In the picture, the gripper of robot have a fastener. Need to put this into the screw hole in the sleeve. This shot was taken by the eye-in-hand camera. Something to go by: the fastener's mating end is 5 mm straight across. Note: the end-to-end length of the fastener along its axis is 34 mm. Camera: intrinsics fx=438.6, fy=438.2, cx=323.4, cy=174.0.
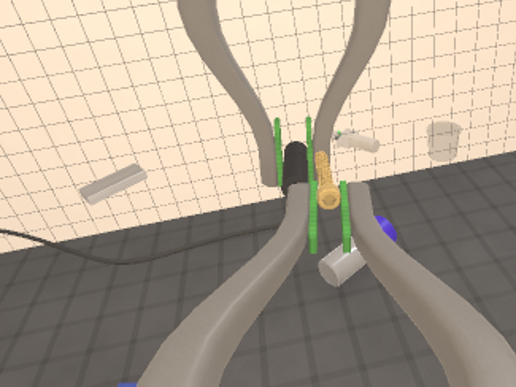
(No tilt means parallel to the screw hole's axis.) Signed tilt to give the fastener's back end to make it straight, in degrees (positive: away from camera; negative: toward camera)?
+3°
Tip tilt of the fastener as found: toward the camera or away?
As found, the tip is tilted 3° away from the camera.
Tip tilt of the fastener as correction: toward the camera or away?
As correction, the tip should be tilted 3° toward the camera.
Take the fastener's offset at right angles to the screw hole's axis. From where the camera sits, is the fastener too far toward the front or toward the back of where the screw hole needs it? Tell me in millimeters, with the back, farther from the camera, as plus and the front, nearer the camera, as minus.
-15 mm
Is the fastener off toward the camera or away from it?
toward
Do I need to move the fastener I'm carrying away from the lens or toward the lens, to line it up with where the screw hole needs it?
I need to move it away from the lens.
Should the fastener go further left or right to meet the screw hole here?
left
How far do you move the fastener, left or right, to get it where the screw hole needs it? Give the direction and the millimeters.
11 mm left
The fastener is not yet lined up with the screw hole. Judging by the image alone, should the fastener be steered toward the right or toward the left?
Toward the left
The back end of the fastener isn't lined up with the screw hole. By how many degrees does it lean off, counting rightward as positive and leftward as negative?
+2°
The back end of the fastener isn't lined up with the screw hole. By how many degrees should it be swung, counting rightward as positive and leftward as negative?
-2°
